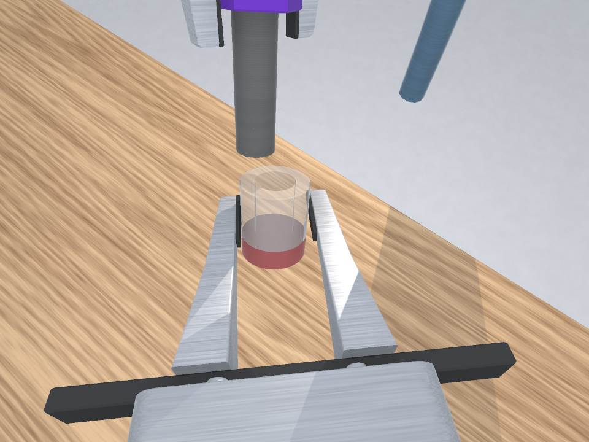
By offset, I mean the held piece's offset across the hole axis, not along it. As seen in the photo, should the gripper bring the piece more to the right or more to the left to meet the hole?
It should bring it more to the right.
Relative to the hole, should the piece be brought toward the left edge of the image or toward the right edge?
It should be brought toward the right edge.
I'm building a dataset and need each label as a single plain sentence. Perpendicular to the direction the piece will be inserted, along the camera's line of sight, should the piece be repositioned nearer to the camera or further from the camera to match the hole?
It should be repositioned nearer to the camera.
